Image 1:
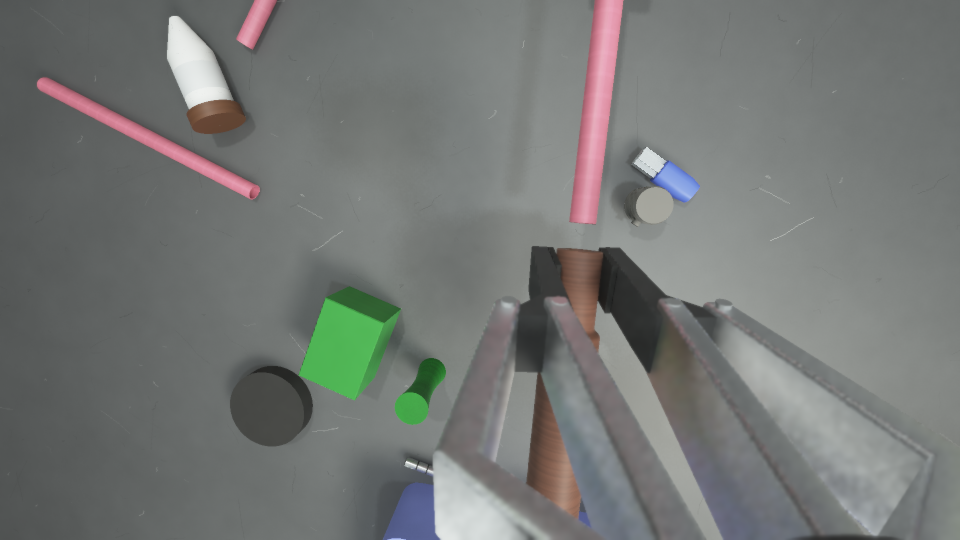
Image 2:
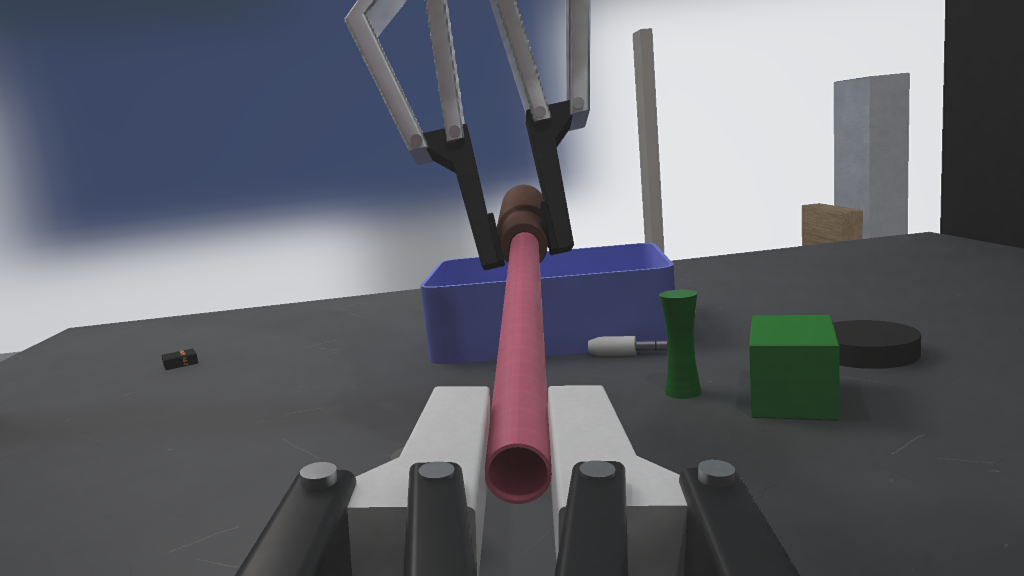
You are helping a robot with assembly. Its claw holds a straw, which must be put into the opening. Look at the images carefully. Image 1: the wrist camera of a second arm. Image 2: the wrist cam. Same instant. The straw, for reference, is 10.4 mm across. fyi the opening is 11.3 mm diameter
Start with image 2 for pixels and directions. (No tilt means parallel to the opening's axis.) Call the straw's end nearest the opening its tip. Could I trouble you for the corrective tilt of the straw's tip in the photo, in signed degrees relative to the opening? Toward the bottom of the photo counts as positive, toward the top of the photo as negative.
+2°
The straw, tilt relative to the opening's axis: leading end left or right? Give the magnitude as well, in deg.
0°
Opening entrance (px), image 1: (579, 250)
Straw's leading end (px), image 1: (582, 223)
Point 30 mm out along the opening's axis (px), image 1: (588, 174)
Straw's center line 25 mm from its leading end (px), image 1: (590, 158)
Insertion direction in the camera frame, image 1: [-0.08, 0.99, 0.12]
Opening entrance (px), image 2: (523, 246)
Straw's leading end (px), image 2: (524, 246)
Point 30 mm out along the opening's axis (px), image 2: (524, 262)
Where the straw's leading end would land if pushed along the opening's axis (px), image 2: (524, 240)
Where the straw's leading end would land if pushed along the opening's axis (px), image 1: (579, 250)
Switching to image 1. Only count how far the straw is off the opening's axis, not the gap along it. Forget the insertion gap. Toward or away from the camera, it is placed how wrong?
Too much toward the camera
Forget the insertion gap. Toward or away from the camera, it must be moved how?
Away from the camera
